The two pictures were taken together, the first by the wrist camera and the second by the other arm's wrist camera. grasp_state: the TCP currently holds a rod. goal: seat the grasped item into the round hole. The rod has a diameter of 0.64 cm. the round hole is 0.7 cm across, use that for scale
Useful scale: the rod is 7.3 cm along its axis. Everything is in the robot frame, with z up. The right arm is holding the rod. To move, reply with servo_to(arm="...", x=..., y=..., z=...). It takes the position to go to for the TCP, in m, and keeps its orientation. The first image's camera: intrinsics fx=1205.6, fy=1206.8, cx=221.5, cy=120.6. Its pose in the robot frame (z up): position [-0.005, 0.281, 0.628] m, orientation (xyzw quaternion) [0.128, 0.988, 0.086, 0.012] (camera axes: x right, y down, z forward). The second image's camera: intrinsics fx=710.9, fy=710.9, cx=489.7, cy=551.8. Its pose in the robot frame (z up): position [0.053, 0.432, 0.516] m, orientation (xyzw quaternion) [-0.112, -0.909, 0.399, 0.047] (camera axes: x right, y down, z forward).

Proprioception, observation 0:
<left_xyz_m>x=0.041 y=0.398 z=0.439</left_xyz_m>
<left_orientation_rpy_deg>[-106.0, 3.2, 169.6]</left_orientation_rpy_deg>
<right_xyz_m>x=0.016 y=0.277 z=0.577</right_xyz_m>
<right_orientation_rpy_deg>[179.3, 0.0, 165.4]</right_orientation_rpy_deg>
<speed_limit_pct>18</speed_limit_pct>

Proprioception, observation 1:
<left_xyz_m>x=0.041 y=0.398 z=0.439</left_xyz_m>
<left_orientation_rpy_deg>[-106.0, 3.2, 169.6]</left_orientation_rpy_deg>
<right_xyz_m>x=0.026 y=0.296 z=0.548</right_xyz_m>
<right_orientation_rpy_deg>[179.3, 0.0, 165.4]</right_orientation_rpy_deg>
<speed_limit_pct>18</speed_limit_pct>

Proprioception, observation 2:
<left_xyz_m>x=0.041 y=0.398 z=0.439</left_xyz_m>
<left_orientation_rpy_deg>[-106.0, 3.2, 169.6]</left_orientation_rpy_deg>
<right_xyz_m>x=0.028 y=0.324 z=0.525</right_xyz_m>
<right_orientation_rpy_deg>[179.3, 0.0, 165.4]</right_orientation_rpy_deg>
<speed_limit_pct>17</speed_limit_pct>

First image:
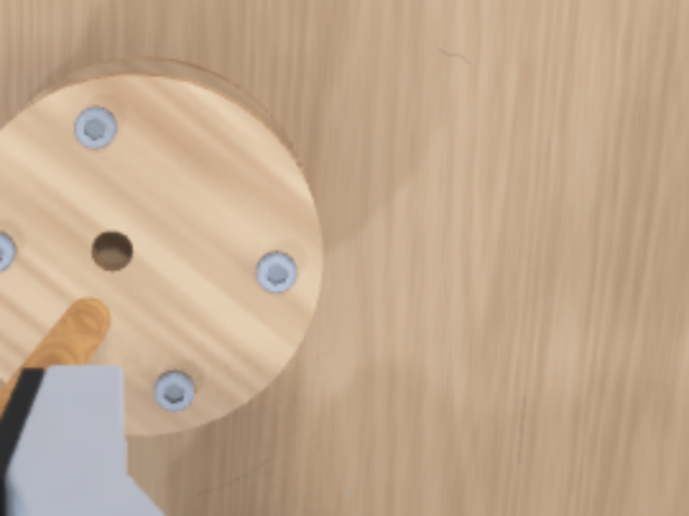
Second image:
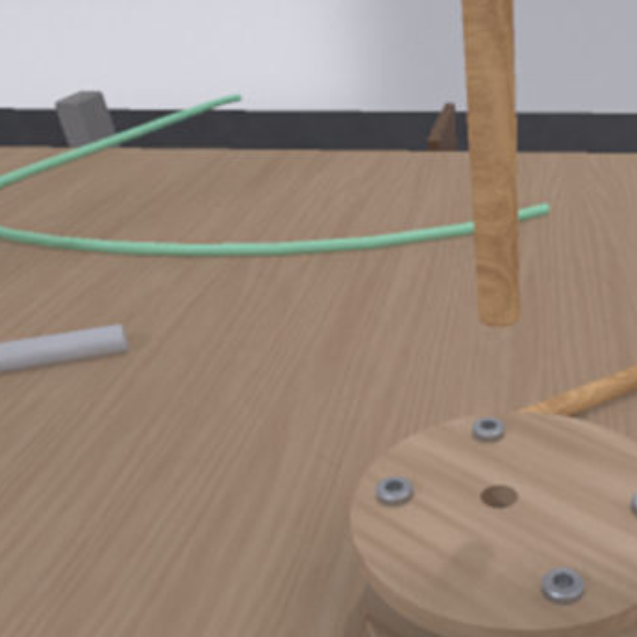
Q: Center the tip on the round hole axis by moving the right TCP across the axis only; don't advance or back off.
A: servo_to(arm="right", x=0.028, y=0.324, z=0.525)
